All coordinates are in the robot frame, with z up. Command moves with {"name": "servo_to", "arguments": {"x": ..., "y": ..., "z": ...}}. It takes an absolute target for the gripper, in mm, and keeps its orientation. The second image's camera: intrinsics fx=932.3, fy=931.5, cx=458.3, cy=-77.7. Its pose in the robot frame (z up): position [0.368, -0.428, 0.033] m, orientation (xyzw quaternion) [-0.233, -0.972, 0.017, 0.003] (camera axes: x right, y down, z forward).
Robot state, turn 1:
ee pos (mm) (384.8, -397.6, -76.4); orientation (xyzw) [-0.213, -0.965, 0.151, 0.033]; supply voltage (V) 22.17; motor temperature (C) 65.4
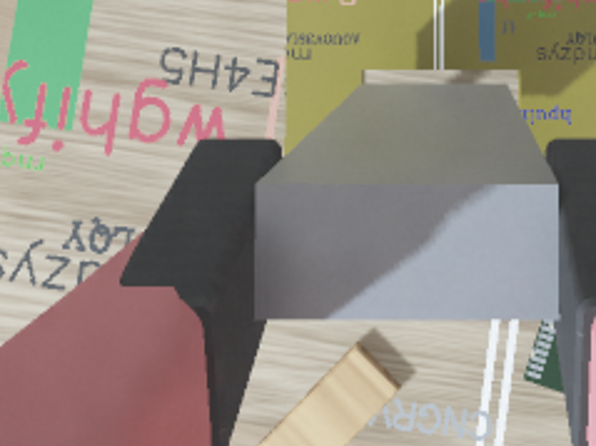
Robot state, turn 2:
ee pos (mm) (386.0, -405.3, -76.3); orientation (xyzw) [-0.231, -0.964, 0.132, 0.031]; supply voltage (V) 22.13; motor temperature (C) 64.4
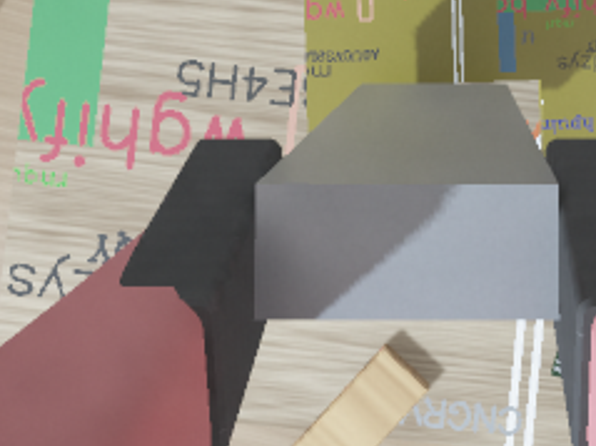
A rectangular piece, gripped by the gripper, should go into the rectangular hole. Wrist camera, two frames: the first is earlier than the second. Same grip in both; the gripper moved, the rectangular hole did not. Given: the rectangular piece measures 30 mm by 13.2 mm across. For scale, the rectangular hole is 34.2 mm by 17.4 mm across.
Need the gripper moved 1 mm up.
{"name": "servo_to", "arguments": {"x": 386.0, "y": -405.3, "z": -75.3}}
